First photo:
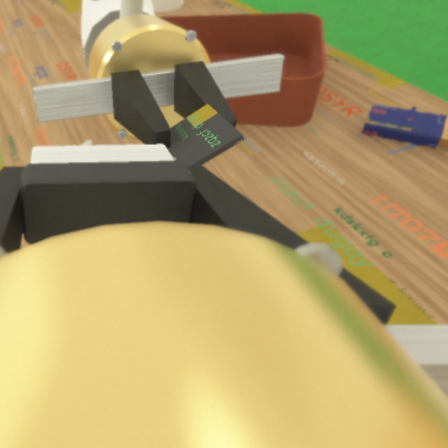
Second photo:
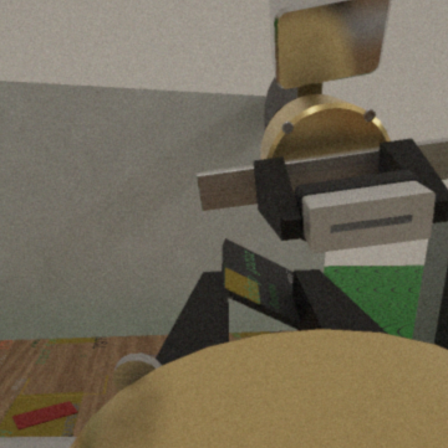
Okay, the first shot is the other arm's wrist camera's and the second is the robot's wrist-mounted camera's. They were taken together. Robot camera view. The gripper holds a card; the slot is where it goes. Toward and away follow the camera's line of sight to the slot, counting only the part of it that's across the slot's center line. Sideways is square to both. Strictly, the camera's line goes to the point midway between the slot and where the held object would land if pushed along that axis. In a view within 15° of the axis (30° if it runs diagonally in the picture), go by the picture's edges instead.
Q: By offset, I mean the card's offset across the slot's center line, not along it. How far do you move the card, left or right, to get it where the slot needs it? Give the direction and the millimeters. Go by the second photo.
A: 33.0 mm right

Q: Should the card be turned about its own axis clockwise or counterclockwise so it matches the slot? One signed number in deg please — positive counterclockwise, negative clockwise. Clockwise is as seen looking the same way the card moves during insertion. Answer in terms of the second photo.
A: 35

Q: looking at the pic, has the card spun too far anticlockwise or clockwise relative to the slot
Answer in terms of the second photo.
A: clockwise

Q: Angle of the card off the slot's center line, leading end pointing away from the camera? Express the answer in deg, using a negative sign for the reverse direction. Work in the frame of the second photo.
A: 1

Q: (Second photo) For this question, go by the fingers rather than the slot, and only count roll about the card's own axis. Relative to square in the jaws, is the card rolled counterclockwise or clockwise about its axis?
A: clockwise

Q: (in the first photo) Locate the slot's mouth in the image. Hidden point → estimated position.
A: (98, 170)

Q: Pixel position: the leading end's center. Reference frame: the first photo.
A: (207, 158)

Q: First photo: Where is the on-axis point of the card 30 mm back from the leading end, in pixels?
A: (181, 126)

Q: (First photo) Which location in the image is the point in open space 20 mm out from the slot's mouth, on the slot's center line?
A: (92, 144)

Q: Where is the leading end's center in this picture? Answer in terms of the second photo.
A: (260, 258)

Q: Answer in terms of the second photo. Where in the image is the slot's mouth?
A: (370, 223)

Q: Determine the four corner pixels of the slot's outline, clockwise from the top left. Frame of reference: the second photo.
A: (330, 225), (412, 214), (411, 222), (330, 233)

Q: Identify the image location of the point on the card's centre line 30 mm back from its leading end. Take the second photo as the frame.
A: (269, 308)

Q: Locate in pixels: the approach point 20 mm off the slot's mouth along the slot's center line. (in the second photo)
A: (393, 248)

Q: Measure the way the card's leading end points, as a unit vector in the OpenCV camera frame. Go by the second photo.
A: [0.03, -0.49, 0.87]

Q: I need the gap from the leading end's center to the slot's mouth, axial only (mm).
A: 11.1 mm

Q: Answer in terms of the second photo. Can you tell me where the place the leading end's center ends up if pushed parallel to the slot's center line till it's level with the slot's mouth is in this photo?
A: (257, 244)

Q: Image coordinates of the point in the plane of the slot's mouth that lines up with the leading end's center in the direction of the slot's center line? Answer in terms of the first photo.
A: (220, 174)

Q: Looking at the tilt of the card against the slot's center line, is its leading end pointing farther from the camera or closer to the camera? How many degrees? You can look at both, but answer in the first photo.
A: farther, 1 degree
